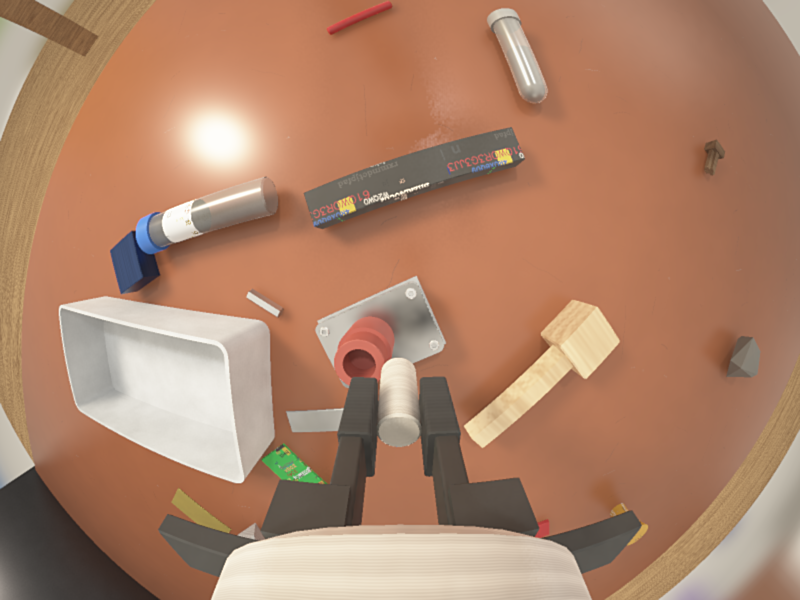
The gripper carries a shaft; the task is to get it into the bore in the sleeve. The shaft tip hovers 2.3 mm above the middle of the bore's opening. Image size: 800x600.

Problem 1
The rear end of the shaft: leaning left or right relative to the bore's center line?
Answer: Right
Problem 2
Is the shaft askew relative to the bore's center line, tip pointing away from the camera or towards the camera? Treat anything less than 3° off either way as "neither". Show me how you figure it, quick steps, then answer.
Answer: Tip at (398, 372)
30 mm back along its center line: (398, 412)
If it were straight, that would be at (395, 402)
The difference has a component of 9.4 px away from the camera
At about 2.44 px/mm, that's 9.4 / 2.44 = 3.9 mm
Its rear end leans asin(3.9 / 30) = 7° that way, so its tip points towards the camera
Answer: Towards
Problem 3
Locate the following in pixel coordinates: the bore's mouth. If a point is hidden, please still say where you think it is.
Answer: (359, 365)
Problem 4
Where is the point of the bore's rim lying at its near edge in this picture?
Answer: (363, 349)
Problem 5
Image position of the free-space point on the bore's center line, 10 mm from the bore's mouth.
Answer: (355, 373)
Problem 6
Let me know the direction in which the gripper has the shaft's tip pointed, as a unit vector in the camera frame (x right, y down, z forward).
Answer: [-0.01, -0.28, 0.96]
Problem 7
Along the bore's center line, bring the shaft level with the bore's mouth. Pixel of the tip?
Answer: (398, 370)
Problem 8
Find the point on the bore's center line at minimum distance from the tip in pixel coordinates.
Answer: (358, 366)
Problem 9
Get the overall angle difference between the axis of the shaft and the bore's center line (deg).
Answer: 9°
